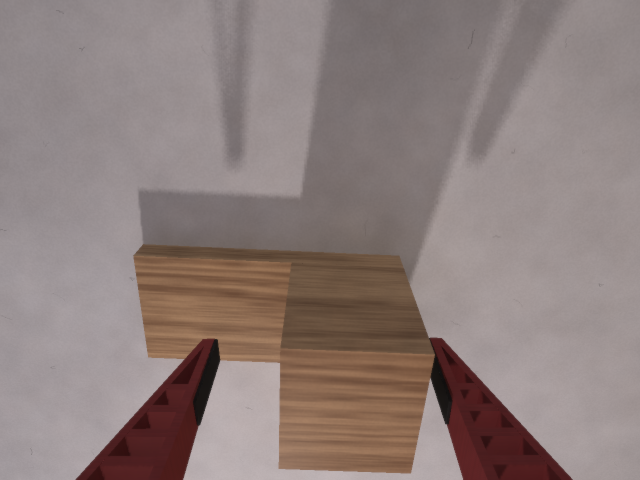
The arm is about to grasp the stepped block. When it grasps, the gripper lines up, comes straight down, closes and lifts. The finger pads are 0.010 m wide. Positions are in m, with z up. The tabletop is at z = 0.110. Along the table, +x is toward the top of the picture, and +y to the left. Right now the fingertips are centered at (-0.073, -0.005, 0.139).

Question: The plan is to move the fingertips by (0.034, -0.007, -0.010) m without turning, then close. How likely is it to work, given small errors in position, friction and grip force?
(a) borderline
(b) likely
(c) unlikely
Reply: c
